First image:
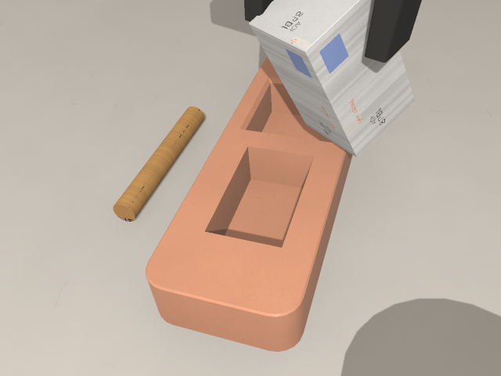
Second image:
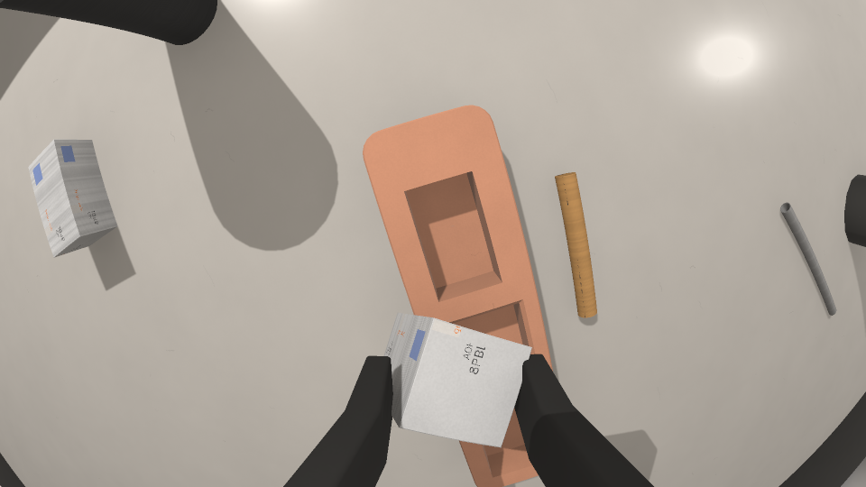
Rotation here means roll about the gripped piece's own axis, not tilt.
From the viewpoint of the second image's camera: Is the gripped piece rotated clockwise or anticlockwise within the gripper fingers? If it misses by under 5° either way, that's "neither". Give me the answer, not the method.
Clockwise

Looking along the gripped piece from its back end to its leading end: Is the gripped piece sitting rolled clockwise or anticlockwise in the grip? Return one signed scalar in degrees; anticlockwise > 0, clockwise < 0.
-17.7

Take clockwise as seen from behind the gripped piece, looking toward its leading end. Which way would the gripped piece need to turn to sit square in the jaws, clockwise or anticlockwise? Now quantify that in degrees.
Anticlockwise, 17.7°
